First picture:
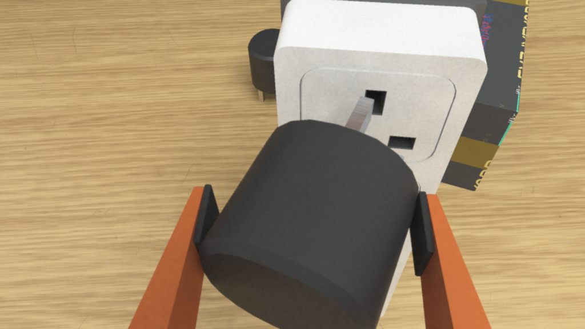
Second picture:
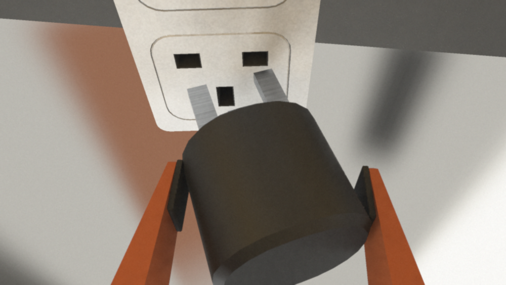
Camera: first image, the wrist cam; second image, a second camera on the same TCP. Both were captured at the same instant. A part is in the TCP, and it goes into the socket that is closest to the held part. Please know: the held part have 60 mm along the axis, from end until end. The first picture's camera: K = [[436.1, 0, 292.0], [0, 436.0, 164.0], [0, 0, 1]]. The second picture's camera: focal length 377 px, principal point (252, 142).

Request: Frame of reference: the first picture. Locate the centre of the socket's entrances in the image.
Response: (371, 120)
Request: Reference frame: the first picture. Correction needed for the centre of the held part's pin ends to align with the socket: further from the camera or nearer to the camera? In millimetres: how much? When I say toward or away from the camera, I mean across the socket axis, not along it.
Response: further, 4.2 mm
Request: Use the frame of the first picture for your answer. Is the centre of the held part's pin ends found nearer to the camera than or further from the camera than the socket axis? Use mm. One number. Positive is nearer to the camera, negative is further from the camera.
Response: 4.2
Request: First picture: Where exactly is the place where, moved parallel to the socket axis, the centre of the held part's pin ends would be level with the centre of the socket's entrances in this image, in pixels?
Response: (364, 110)
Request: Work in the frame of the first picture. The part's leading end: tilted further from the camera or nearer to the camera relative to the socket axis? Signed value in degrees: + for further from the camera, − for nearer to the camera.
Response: 2
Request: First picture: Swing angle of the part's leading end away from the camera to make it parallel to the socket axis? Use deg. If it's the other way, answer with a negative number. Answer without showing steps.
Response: -2
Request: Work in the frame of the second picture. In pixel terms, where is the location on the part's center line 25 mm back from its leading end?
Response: (254, 158)
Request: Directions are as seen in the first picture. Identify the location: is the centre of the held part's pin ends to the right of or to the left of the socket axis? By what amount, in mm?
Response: left, 2.2 mm
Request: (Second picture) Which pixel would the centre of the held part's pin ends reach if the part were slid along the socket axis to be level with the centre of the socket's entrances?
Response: (232, 89)
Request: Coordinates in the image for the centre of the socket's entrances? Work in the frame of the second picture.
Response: (224, 81)
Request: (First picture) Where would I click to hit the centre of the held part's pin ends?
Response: (363, 125)
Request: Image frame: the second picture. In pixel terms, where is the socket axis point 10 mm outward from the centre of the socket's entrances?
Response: (223, 102)
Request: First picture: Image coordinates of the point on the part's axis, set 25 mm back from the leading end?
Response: (333, 187)
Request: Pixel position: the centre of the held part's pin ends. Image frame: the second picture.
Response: (232, 102)
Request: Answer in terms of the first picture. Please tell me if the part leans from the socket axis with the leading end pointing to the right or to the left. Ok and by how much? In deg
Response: right, 17°
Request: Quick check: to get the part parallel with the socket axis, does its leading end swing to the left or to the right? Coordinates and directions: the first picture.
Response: left
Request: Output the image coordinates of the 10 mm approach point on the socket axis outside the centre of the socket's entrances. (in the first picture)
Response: (370, 144)
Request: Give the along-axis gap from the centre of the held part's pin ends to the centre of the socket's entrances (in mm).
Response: 6.1 mm
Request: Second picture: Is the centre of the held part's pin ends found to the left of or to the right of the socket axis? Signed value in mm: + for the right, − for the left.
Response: 3.0
